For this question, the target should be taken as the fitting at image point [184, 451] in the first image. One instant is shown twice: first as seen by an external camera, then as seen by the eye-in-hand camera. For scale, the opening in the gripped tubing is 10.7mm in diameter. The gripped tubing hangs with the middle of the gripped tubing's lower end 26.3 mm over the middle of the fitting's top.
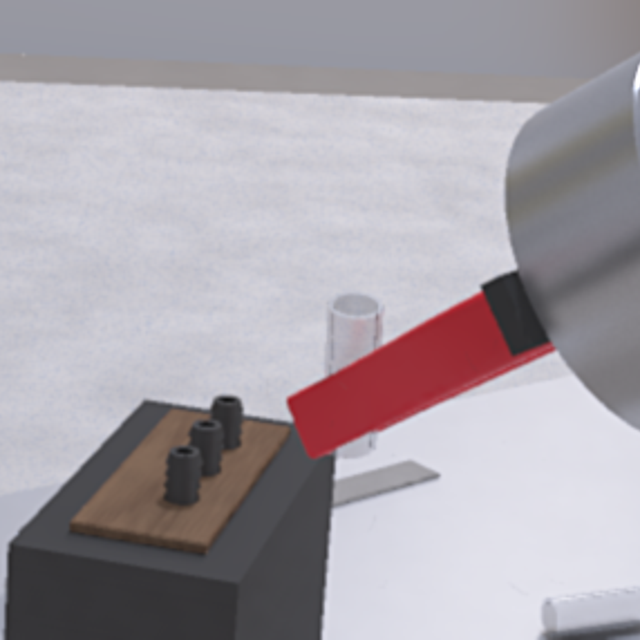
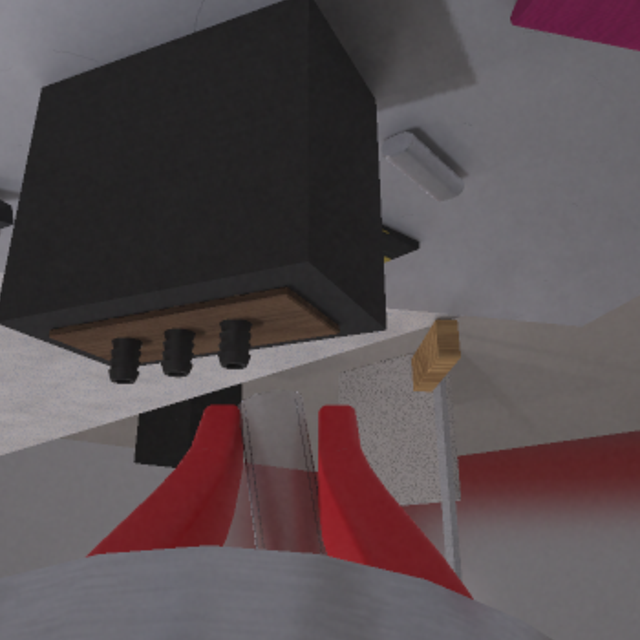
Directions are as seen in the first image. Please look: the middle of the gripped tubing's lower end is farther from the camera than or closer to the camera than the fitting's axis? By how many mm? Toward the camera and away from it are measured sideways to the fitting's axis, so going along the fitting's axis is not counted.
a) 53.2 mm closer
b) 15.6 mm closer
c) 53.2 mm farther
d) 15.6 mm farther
a

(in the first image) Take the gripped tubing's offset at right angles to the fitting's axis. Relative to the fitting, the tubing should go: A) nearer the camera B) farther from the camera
B

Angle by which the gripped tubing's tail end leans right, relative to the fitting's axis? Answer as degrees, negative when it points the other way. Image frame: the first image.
-2

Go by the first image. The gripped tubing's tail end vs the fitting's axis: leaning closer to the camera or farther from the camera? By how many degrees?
11° closer

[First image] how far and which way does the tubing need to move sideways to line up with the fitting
42.2 mm left
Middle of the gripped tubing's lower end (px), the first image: [349, 444]
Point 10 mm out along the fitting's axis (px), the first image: [186, 416]
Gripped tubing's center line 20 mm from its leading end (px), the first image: [352, 373]
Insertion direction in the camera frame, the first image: [-0.07, 0.97, 0.22]
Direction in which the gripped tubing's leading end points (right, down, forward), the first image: [-0.04, 0.92, 0.40]
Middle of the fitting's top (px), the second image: [233, 366]
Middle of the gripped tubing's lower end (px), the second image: [270, 401]
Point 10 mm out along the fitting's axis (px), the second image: [232, 398]
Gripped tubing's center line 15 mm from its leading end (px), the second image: [281, 474]
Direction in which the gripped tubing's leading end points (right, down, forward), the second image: [-0.17, -0.85, 0.49]
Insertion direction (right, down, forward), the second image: [0.00, -0.91, 0.42]
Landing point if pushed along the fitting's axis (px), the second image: [273, 283]
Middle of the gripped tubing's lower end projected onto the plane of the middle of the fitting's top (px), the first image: [341, 544]
